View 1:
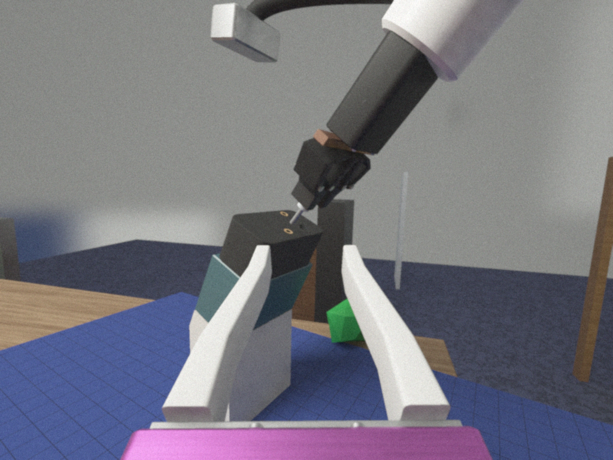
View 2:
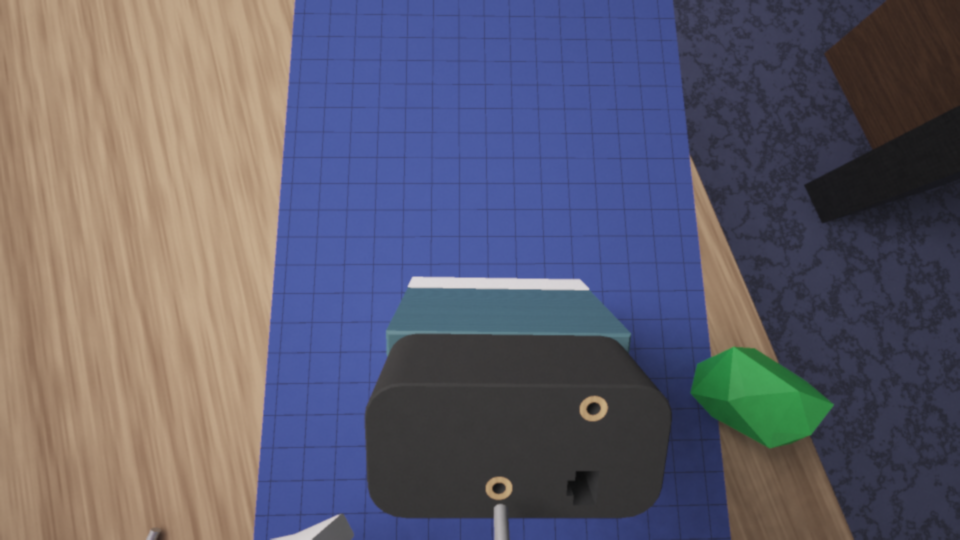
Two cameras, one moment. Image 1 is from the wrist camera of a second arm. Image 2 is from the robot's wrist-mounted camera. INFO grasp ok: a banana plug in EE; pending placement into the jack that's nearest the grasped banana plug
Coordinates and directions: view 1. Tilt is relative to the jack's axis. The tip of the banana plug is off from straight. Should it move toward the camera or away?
toward
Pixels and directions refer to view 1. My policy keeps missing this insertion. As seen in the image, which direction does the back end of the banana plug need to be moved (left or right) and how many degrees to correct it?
Left, 12 degrees
